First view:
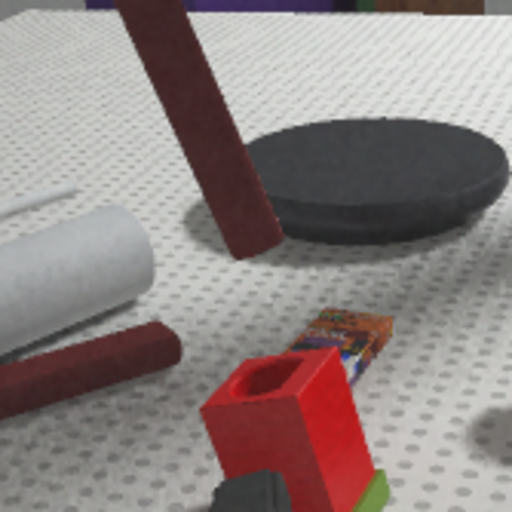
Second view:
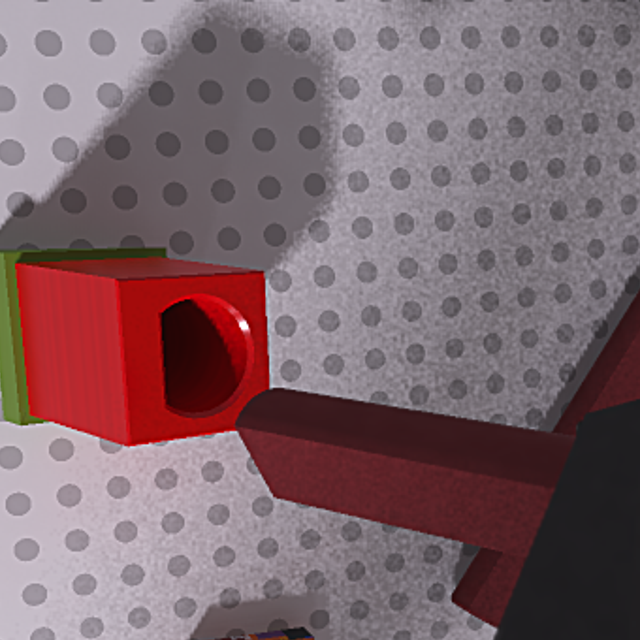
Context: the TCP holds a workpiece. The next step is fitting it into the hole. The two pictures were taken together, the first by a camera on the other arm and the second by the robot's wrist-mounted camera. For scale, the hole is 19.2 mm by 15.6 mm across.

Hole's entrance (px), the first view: [268, 376]
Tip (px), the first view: [265, 245]
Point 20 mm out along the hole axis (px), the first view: [242, 300]
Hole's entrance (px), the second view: [199, 356]
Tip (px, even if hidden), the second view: [272, 442]
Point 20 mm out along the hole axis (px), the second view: [265, 371]
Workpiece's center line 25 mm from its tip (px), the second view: [390, 466]
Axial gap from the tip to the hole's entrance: 0.029 m
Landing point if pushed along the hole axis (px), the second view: [174, 414]
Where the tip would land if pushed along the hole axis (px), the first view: [301, 357]
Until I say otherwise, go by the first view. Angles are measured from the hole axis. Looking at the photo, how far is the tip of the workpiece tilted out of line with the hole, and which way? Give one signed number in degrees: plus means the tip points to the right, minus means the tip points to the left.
6°
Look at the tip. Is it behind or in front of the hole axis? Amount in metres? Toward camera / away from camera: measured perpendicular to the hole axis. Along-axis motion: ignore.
0.005 m behind
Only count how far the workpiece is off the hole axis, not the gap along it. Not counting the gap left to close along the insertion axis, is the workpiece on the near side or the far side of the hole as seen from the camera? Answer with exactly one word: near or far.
far
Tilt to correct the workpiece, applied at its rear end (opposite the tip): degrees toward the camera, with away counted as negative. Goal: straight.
3°
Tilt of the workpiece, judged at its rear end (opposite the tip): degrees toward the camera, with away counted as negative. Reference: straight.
-3°
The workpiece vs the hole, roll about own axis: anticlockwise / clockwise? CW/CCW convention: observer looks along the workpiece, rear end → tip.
Anticlockwise
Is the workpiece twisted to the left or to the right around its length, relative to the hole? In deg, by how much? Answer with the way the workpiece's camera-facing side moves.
29° right
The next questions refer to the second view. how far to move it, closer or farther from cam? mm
farther, 2 mm
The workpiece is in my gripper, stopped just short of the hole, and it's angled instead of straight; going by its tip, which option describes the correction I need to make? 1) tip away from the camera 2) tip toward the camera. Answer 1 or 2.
1
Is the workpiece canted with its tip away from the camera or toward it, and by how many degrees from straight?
Tip toward the camera, 7°
